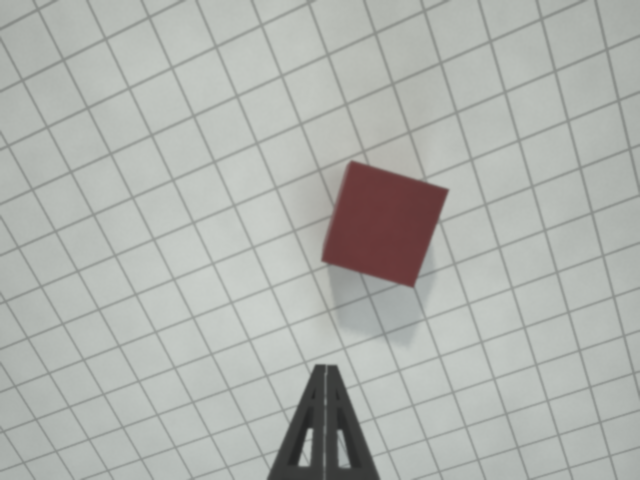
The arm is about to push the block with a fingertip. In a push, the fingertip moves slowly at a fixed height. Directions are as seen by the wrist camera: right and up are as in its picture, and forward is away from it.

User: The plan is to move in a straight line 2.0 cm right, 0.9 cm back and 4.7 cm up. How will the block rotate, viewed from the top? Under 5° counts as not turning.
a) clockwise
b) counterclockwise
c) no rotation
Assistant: b
